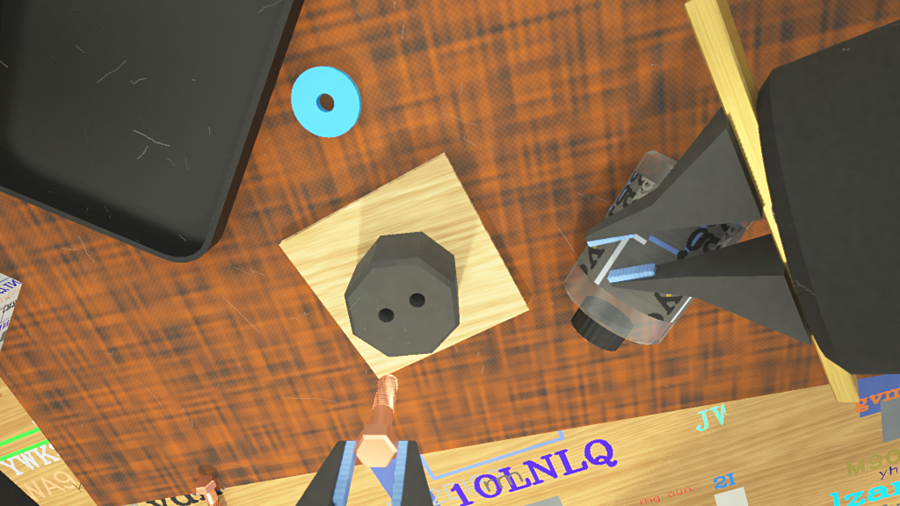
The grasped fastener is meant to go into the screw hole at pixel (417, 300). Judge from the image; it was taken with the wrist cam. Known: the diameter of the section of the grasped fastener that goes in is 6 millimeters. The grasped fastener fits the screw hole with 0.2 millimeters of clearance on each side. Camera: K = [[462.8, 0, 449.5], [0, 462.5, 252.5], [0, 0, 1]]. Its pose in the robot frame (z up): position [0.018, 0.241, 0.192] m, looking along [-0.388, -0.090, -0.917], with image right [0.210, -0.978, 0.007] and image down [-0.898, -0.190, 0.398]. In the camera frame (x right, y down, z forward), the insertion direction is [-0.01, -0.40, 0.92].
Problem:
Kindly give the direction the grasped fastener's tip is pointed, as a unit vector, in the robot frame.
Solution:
[-0.10, -0.01, -1.00]
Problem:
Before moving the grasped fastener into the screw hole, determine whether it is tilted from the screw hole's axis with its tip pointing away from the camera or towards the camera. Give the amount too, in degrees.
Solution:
Away, 5.7 degrees
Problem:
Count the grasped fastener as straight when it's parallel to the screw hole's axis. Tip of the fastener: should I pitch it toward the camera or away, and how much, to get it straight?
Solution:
Toward, 5.7°
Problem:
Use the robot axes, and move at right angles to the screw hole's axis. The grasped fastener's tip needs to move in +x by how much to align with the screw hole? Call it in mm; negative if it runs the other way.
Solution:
4.6
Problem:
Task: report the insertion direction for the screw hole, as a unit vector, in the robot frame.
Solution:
[0.00, 0.00, -1.00]
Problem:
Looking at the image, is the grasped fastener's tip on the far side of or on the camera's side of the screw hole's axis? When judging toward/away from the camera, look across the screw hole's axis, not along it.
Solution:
Far side
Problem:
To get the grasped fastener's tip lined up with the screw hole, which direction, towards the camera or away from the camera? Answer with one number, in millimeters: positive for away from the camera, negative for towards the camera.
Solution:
-4.4
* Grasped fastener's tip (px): (388, 382)
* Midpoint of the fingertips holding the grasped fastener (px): (377, 445)
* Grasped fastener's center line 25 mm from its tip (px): (377, 439)
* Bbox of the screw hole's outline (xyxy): [409, 293, 425, 307]
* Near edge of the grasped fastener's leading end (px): (389, 373)
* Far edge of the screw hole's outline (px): (416, 307)
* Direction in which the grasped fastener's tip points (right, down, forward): [-0.02, -0.31, 0.95]
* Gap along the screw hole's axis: 44.3 mm
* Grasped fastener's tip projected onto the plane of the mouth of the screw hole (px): (401, 308)
